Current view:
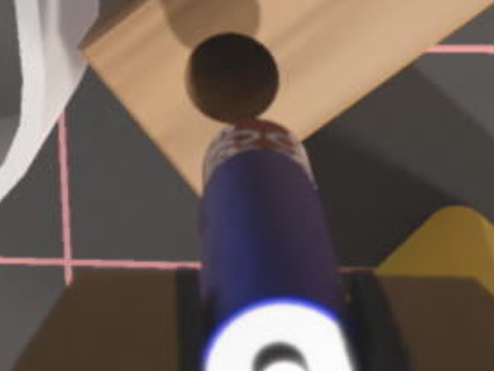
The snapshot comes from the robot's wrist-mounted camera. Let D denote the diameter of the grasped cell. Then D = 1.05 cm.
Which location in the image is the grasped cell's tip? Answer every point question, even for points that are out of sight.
(255, 168)
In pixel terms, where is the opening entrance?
(231, 78)
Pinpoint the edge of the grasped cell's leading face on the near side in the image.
(262, 119)
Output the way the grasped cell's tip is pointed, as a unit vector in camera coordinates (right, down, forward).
[0.03, -0.12, 0.99]
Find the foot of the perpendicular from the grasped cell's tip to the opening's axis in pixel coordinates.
(219, 138)
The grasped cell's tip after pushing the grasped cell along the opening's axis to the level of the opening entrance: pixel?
(262, 105)
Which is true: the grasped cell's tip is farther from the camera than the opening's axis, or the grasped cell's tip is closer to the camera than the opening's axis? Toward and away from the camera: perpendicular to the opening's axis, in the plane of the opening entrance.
Farther
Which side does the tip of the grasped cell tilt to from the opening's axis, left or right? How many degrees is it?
3.8 degrees left
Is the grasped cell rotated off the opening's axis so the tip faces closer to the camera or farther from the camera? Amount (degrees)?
5.5 degrees farther
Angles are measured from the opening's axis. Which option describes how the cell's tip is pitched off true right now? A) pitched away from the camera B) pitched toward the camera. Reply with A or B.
A
